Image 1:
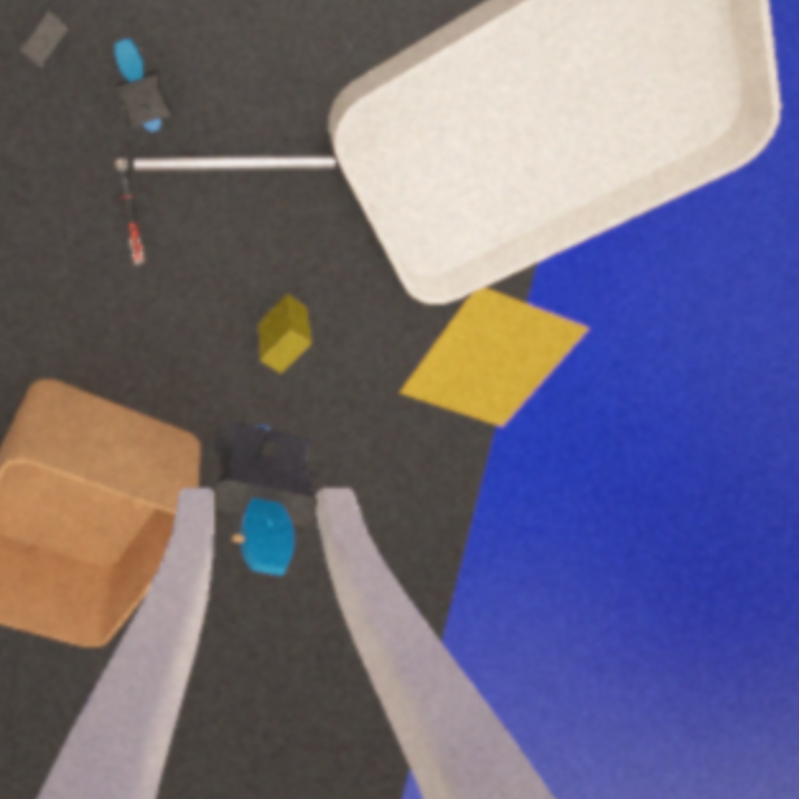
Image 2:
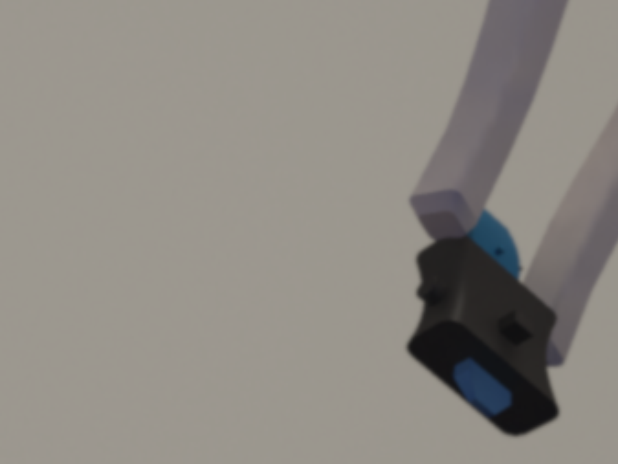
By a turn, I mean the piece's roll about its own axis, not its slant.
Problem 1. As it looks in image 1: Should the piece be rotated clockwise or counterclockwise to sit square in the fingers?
counterclockwise

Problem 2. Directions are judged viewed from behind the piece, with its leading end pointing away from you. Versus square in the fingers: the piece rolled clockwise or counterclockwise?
clockwise

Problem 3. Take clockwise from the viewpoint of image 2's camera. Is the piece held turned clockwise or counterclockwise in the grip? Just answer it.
counterclockwise

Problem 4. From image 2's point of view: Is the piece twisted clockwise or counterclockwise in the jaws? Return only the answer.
counterclockwise
